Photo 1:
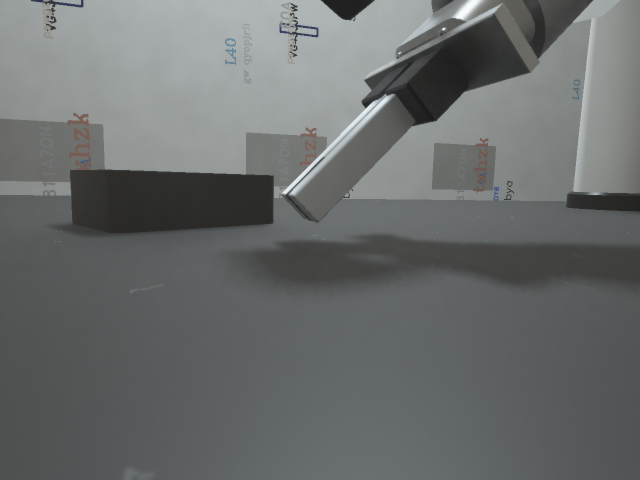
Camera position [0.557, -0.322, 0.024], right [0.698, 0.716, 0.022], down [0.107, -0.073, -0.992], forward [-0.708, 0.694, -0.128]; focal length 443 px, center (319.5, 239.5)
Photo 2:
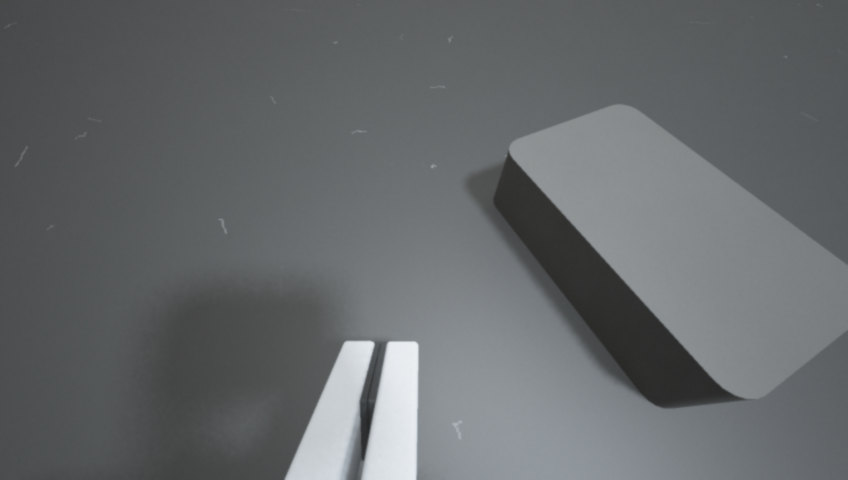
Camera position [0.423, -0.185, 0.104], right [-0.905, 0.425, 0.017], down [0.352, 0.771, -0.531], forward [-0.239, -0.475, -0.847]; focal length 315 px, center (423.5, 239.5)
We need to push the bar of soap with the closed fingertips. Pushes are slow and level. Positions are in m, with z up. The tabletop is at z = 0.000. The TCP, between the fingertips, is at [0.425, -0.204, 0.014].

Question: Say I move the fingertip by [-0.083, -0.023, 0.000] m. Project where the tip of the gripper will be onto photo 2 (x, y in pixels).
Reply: [569, 204]

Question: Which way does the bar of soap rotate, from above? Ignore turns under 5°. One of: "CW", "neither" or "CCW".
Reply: CW

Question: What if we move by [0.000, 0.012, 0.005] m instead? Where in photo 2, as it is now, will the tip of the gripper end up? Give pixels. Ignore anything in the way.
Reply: [396, 408]
